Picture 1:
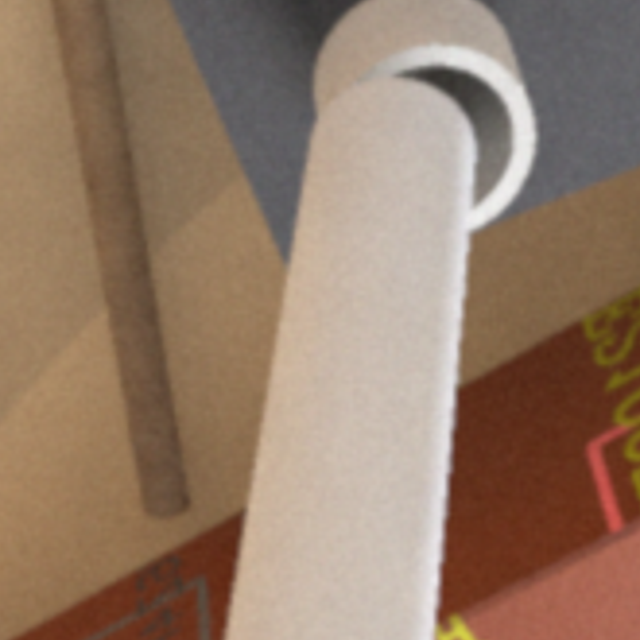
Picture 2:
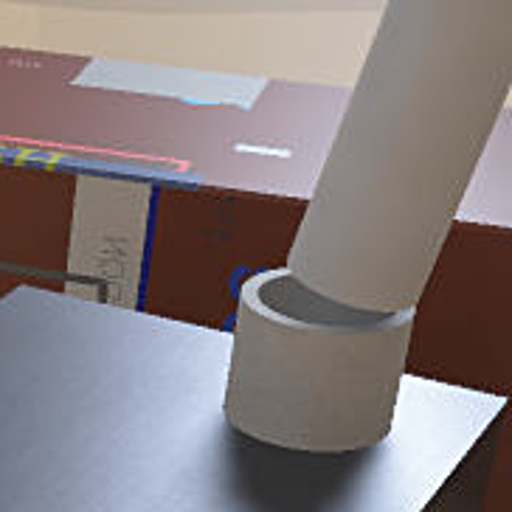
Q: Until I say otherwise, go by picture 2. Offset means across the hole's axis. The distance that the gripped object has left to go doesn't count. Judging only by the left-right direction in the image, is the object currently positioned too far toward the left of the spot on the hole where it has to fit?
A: No

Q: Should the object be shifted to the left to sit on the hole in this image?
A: Yes

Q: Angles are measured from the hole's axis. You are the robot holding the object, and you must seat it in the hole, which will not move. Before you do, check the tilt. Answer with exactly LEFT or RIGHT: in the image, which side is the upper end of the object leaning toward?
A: RIGHT

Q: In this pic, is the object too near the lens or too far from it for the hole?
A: Too near

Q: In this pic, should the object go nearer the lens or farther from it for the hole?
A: Farther

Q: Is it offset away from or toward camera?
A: Toward
